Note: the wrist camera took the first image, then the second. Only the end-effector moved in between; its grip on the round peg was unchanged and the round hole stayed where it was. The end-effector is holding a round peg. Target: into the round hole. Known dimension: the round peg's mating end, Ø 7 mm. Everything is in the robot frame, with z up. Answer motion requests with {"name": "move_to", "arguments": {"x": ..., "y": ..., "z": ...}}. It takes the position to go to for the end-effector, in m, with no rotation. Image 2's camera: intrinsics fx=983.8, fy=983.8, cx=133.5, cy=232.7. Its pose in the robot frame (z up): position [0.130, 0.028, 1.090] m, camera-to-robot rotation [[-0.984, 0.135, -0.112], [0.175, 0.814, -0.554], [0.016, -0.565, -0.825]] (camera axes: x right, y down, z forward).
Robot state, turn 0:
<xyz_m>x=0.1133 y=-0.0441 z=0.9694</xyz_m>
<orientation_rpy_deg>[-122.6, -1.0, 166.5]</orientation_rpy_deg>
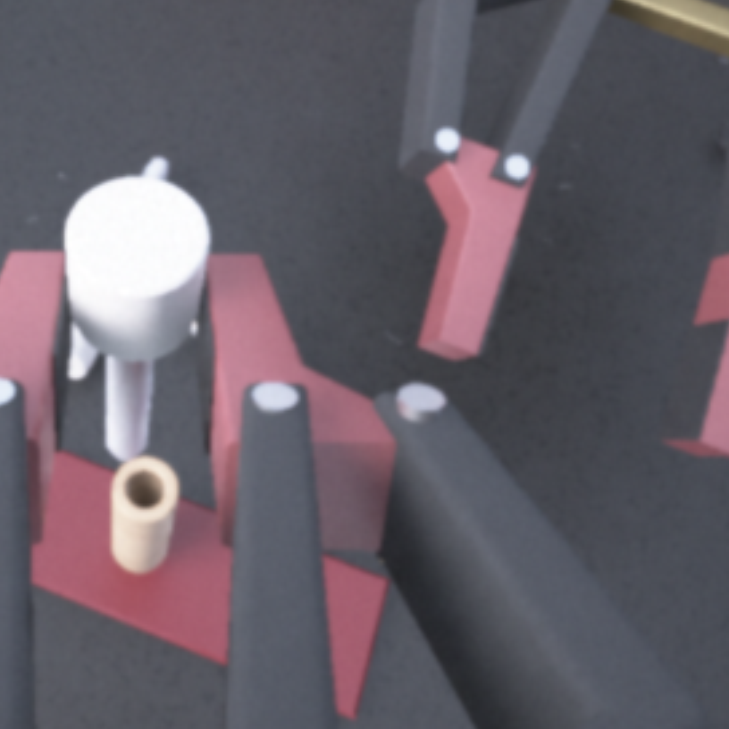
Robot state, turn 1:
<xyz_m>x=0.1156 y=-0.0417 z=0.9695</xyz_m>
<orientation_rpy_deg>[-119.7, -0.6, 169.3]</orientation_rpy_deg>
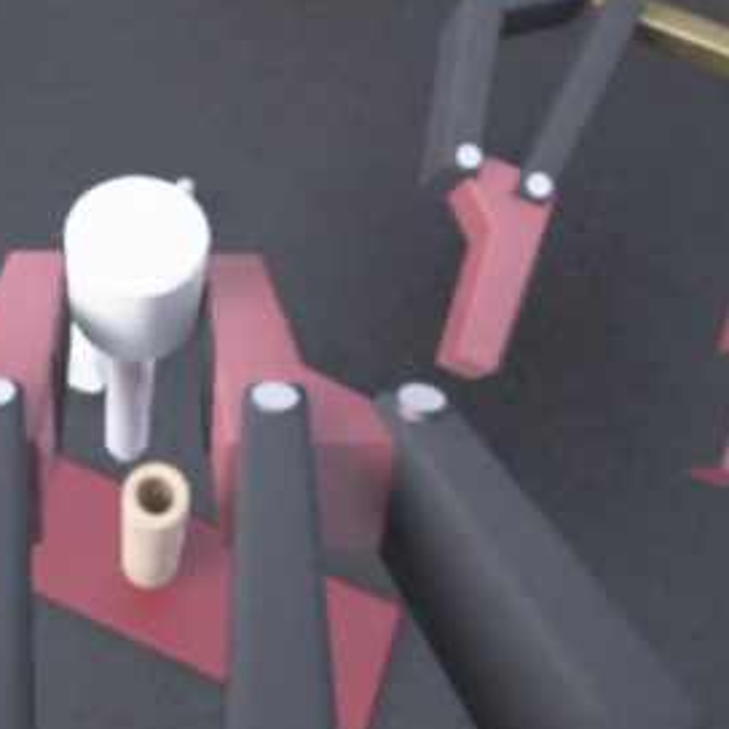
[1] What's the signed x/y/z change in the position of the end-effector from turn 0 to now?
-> x=0.0023 y=0.0024 z=0.0001
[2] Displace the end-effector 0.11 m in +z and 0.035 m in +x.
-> {"name": "move_to", "arguments": {"x": 0.1506, "y": -0.0417, "z": 1.0795}}
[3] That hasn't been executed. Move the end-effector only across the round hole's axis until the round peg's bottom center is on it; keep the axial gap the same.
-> {"name": "move_to", "arguments": {"x": 0.1091, "y": -0.0412, "z": 0.9695}}
